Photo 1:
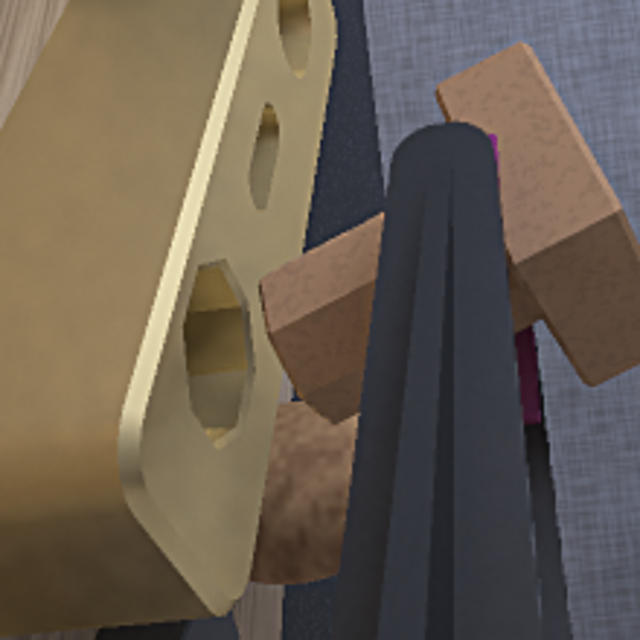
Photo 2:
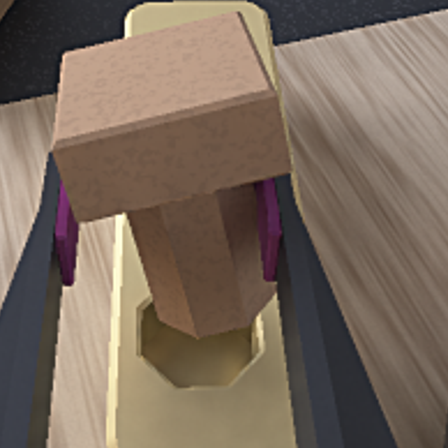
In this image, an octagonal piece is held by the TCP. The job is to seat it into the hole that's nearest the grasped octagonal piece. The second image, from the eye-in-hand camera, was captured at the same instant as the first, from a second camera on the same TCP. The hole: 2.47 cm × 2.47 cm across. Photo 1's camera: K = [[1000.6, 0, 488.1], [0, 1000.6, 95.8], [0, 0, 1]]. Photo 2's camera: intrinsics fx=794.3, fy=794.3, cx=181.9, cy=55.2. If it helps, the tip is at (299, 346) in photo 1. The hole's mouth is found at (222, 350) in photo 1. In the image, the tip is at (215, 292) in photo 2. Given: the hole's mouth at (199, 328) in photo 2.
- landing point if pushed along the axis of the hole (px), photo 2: (214, 321)
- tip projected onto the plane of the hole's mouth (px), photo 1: (231, 354)
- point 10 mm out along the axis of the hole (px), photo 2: (200, 302)
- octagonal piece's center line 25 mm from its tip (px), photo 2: (189, 193)
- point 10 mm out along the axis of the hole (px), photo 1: (286, 342)
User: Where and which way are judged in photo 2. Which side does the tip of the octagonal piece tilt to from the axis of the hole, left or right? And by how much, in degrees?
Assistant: 14° right
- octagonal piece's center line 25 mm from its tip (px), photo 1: (444, 272)
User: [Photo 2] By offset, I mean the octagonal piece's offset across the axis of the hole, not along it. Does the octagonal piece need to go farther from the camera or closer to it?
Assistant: Closer to the camera, by 2 mm.
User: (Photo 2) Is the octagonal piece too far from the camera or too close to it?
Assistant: Too far from the camera, by 2 mm.
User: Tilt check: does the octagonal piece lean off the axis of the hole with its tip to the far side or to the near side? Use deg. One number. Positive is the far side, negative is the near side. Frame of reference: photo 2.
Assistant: -15
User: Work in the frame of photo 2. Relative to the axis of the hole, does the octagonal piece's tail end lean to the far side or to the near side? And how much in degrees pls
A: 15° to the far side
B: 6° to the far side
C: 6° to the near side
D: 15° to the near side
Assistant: A
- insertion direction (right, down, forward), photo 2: [0.00, 0.76, 0.65]
